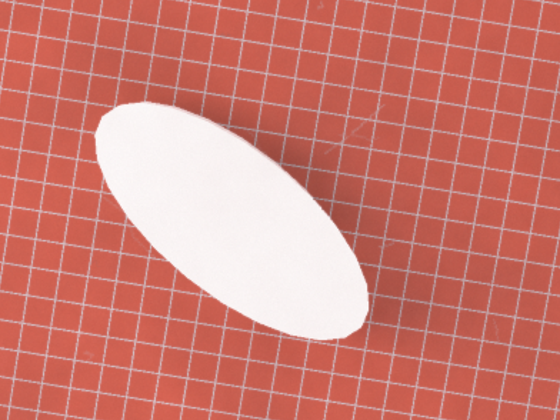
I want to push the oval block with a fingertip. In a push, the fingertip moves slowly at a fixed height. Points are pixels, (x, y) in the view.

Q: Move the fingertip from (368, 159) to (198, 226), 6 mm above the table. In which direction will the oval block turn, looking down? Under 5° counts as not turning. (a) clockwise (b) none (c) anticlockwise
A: b
